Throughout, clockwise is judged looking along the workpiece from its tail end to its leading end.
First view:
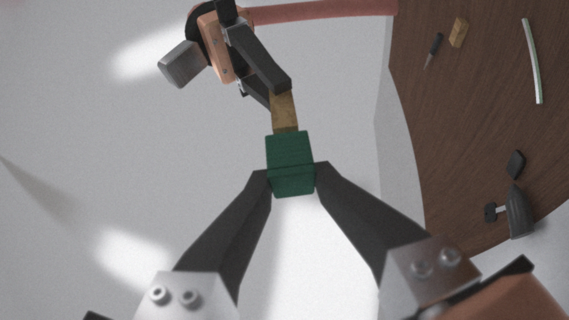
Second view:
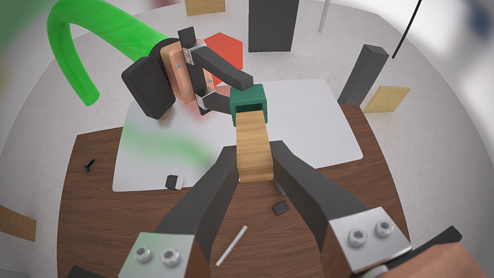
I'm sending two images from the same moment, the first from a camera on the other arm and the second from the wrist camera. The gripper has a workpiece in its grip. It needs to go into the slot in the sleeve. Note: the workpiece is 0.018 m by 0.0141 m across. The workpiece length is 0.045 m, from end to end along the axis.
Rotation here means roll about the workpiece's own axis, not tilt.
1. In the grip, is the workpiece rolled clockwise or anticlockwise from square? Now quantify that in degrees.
0°

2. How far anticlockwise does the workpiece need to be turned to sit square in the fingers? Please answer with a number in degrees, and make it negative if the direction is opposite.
0
